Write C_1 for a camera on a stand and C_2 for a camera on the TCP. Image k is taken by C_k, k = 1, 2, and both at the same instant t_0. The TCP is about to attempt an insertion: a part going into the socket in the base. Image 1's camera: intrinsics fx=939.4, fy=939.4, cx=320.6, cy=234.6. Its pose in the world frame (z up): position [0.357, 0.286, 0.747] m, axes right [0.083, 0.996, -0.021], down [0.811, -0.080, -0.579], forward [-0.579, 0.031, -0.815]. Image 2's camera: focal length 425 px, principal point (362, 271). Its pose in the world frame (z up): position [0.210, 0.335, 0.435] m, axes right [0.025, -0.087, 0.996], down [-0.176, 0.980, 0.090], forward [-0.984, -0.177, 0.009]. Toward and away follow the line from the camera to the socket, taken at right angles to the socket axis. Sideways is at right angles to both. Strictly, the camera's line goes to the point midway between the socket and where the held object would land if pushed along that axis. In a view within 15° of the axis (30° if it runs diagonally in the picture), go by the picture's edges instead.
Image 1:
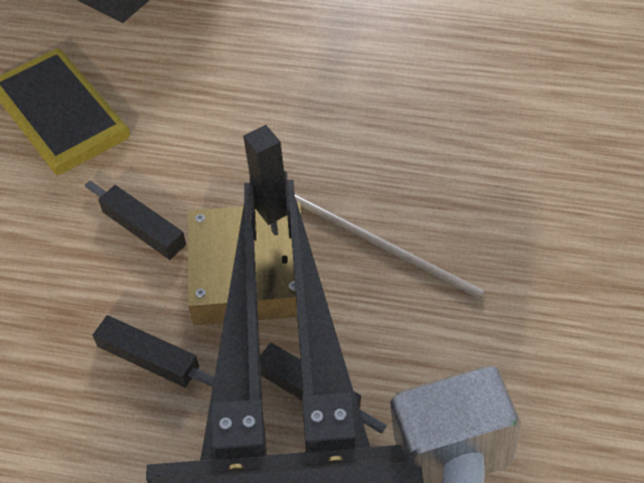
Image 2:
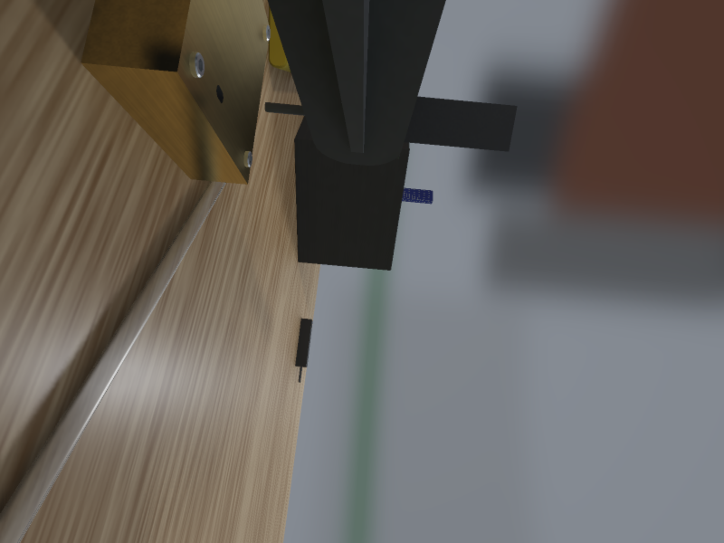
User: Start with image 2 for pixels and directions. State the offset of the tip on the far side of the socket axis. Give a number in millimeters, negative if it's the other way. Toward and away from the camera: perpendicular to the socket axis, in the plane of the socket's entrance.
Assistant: +9.7
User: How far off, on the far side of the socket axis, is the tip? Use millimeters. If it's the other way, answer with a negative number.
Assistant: +9.7
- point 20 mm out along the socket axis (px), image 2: (308, 102)
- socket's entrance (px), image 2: (219, 94)
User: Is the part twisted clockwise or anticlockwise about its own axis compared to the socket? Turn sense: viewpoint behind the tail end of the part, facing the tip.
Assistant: anticlockwise
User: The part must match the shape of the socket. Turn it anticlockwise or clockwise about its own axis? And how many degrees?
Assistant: clockwise, 28.1°
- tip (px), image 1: (274, 232)
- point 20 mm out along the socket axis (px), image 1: (282, 233)
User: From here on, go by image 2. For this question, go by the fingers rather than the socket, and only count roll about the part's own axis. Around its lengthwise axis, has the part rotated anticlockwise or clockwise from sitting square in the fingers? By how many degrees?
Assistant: anticlockwise, 28.0°
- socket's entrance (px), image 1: (284, 259)
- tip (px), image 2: (266, 107)
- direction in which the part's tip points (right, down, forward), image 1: [0.05, 0.61, 0.79]
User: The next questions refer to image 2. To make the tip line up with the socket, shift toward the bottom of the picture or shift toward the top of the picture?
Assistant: up
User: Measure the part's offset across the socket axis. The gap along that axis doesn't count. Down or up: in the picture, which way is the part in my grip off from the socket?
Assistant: down
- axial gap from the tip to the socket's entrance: 8.2 mm
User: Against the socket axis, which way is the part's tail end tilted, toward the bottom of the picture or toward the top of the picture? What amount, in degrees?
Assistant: 0.0°
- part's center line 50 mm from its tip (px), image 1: (264, 156)
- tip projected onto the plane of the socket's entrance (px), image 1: (276, 242)
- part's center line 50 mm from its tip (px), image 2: (465, 125)
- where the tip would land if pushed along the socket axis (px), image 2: (233, 104)
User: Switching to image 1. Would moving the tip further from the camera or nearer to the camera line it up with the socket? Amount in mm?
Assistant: nearer, 9.4 mm
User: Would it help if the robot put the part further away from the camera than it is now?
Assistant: No
